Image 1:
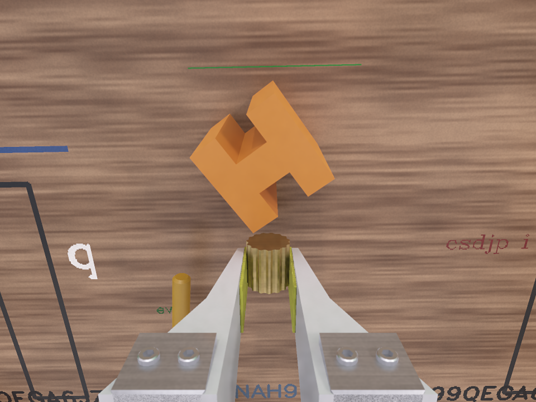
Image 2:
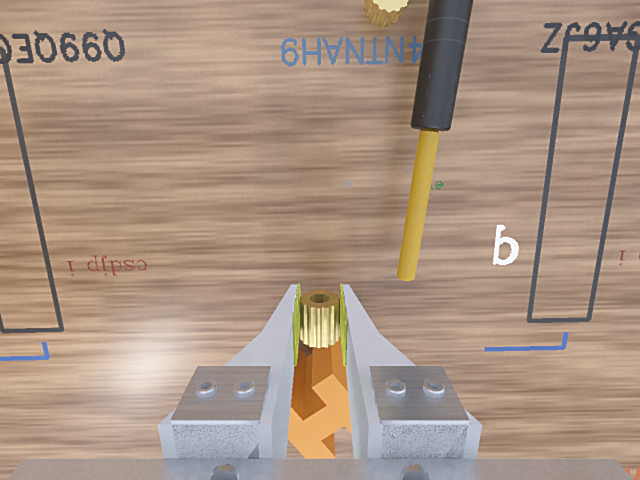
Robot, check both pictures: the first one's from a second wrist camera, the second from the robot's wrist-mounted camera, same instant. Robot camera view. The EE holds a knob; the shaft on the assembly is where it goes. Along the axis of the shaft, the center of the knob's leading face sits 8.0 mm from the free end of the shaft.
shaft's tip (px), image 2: (405, 278)
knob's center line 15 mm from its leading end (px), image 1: (268, 247)
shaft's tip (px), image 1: (181, 276)
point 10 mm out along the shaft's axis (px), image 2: (401, 300)
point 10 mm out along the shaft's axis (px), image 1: (181, 256)
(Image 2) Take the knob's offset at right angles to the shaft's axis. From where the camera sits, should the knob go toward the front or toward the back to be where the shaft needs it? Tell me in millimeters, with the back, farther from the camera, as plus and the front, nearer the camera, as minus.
+16.7 mm
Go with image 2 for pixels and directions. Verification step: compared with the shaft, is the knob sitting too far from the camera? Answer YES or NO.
NO
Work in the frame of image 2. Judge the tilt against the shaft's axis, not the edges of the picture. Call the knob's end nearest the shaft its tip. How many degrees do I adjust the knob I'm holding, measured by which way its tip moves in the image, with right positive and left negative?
5°
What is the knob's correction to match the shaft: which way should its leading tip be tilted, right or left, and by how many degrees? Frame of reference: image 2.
Right, 5 degrees
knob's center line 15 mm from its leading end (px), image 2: (319, 330)
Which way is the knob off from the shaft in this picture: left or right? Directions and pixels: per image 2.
left
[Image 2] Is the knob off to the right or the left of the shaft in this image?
The left
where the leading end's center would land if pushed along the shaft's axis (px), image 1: (266, 299)
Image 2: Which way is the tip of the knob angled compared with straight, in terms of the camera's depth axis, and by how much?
Toward the camera, 5°
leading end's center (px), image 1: (268, 282)
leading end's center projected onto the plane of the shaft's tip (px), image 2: (321, 279)
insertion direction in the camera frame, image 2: [0.10, -0.97, -0.24]
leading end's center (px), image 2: (319, 298)
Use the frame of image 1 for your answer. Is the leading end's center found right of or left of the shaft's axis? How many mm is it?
right, 35.2 mm
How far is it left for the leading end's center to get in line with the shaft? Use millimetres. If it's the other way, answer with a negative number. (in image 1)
35.2
